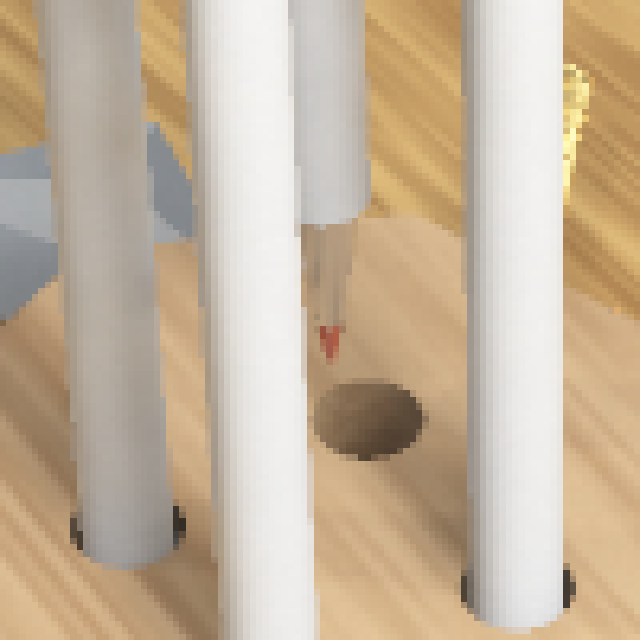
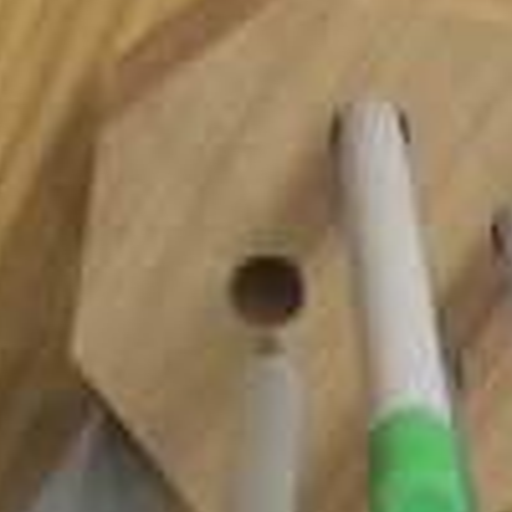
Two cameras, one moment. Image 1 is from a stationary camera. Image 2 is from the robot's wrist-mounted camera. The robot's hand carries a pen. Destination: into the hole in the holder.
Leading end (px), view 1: (331, 359)
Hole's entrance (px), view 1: (368, 419)
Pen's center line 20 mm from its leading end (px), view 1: (322, 173)
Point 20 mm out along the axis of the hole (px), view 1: (362, 242)
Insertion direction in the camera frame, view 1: [0.00, 0.66, 0.75]
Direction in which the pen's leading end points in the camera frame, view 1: [0.00, 0.69, 0.73]
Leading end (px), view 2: (270, 331)
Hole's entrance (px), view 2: (267, 291)
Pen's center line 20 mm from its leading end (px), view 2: (266, 393)
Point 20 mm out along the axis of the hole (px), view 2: (266, 347)
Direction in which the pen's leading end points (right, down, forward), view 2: [0.04, -0.43, 0.90]
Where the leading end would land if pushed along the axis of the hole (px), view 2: (270, 315)
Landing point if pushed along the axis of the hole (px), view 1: (333, 412)
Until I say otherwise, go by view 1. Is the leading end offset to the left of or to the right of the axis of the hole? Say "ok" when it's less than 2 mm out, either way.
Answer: Left
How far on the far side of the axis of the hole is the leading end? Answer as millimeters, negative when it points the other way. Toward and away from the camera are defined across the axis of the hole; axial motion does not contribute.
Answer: 1
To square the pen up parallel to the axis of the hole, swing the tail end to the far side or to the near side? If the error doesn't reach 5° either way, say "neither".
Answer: neither
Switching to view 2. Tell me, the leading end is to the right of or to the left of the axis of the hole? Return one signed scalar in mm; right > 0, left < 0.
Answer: 0
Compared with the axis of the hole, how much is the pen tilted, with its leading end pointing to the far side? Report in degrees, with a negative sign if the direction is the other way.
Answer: -1
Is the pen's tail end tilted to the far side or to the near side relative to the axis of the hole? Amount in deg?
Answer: 1° to the far side
